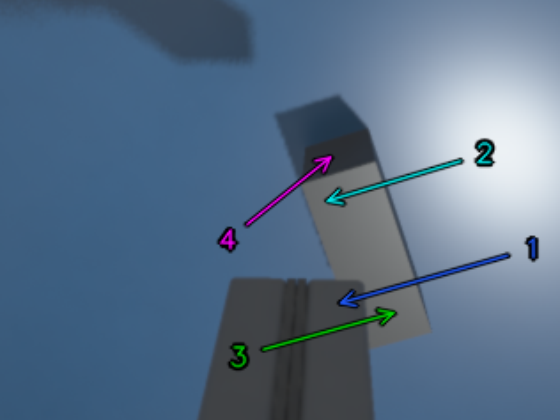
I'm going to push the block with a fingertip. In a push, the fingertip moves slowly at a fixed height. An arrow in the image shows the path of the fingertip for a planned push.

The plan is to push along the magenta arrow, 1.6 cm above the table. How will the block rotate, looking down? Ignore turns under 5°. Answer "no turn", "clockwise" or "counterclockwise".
clockwise
